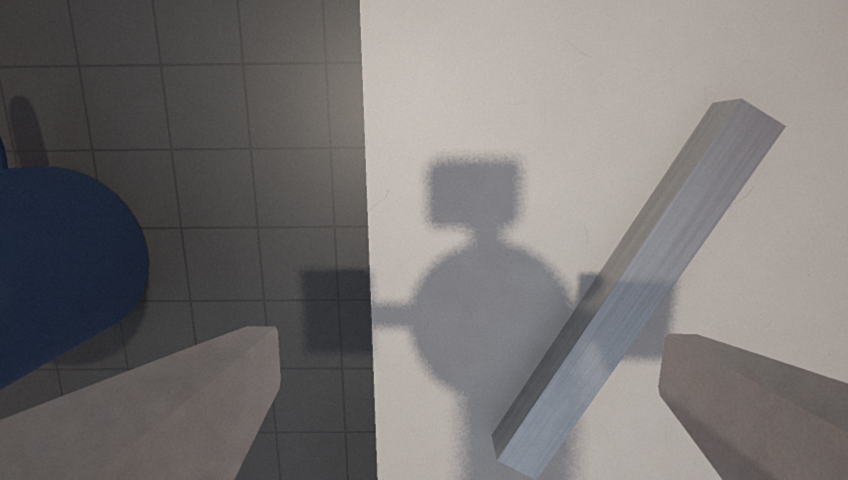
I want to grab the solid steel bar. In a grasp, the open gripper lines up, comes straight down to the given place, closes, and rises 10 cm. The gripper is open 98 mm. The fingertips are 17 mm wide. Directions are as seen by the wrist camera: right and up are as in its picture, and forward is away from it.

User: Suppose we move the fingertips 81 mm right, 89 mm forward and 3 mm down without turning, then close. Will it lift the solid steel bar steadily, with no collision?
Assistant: No.

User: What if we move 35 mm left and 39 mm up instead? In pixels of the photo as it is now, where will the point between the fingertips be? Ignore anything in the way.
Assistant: (332, 206)

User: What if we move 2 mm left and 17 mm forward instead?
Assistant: (457, 343)

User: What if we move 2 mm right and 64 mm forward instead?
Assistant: (458, 316)

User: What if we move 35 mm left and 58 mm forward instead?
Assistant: (363, 319)
